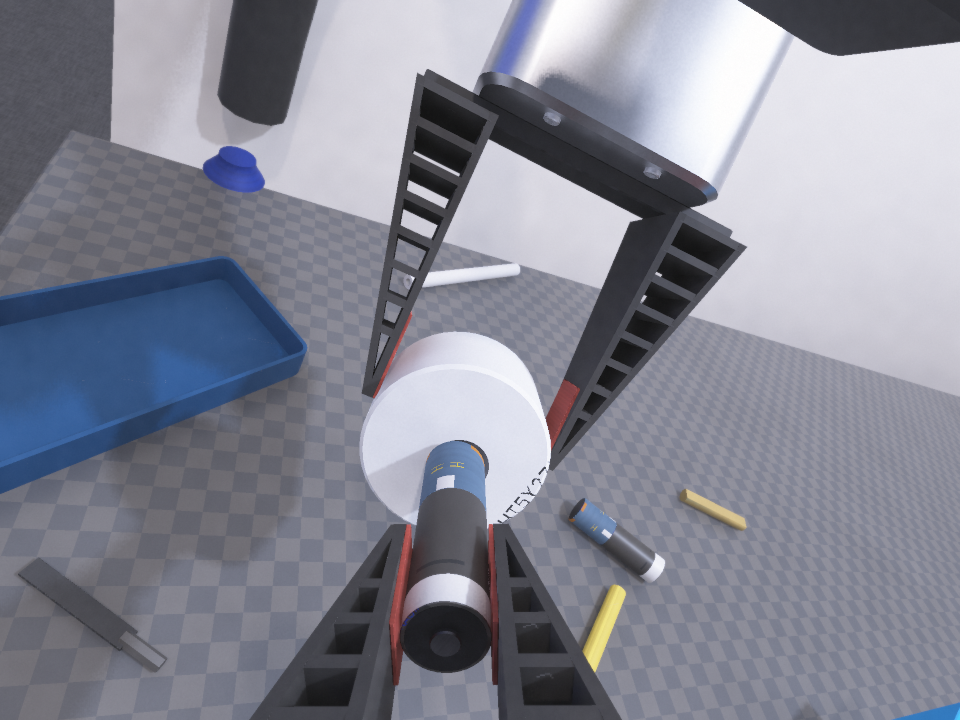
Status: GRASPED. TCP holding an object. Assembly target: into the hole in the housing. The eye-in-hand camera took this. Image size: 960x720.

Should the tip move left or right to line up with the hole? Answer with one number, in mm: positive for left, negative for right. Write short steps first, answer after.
Tip at (455, 466), hole at (459, 466)
Gap along the axis ≈ 2.1 mm
Pushed straight in, it lands at (455, 463)
Its miss has a component of 4.4 px left
Scale that way ≈ 3.18 px/mm
Offset = 4.4 / 3.18 = 1.4 mm
=> -1.4
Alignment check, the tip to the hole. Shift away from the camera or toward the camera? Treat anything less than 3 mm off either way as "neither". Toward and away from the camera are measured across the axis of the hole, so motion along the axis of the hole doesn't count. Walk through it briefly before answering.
Tip at (455, 466), hole at (459, 466)
Gap along the axis ≈ 2.1 mm
Pushed straight in, it lands at (455, 463)
Its miss has a component of 3.0 px toward the camera
Scale that way ≈ 2.8 px/mm
Offset = 3.0 / 2.8 = 1.1 mm
=> neither
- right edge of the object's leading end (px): (484, 467)
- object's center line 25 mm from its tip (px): (452, 515)
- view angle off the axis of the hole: 31°
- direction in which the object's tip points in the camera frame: [0.00, -0.32, 0.95]
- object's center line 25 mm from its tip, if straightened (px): (452, 515)
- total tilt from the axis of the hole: 0°
